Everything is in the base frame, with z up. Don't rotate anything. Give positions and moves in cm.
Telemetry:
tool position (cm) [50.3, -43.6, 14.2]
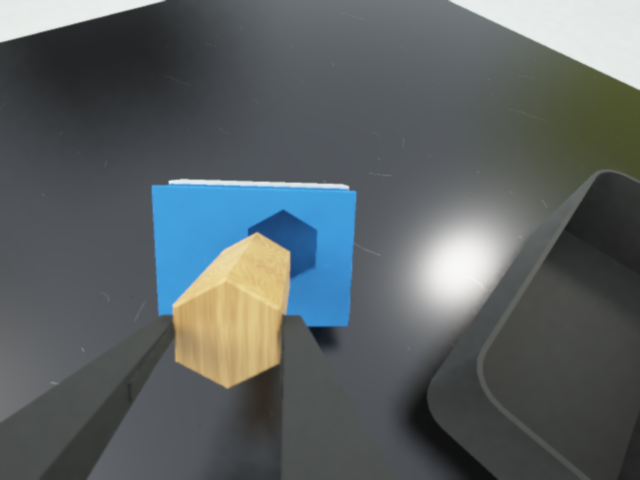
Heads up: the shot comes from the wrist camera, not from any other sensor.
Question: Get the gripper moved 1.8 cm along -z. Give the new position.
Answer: [50.3, -43.6, 12.4]
